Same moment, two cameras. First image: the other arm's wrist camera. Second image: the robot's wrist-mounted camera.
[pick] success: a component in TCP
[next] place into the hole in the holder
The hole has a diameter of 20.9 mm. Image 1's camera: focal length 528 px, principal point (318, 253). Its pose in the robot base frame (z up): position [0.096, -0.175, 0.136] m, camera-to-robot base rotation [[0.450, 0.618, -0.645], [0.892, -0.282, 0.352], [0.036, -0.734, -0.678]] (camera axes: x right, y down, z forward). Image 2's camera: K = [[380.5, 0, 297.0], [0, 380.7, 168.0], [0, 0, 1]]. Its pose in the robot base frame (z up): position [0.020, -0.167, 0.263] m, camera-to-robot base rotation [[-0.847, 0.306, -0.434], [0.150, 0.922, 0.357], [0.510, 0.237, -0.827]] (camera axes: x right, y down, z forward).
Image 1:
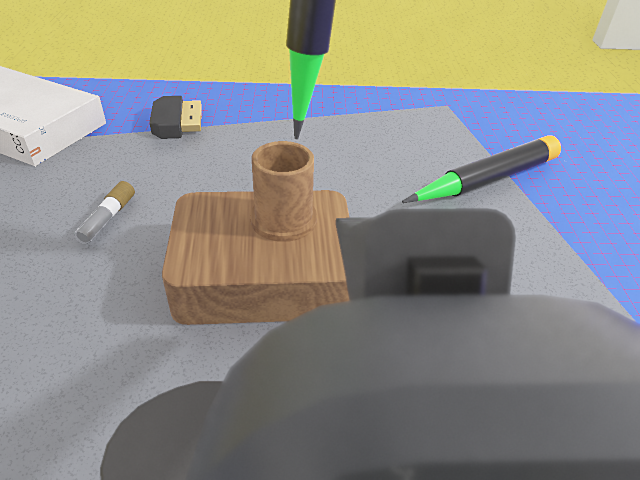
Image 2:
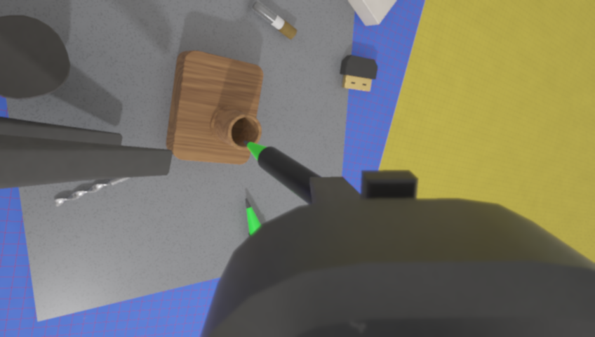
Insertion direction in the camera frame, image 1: [-0.04, 0.73, 0.68]
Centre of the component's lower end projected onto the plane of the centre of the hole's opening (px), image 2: (238, 138)
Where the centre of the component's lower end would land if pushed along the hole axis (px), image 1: (296, 162)
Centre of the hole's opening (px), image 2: (245, 132)
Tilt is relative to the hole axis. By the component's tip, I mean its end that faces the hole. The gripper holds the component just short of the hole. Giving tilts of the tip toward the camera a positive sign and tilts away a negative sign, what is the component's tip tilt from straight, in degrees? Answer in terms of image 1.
+2°
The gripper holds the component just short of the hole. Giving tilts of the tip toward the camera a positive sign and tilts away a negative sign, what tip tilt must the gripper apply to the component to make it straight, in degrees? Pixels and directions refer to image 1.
-2°
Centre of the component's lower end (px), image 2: (244, 141)
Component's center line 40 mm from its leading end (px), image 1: (309, 32)
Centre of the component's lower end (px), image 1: (296, 138)
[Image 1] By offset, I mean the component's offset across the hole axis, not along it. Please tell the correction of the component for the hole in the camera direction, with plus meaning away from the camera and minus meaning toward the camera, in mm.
+4.1 mm
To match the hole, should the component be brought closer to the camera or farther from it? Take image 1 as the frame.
Farther
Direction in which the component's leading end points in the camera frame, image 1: [-0.13, 0.76, 0.64]
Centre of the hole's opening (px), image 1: (282, 156)
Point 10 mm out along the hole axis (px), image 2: (251, 134)
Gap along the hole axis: 10.9 mm
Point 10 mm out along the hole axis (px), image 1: (282, 135)
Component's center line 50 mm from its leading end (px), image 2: (280, 166)
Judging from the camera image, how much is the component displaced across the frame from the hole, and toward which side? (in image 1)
5.3 mm toward the right
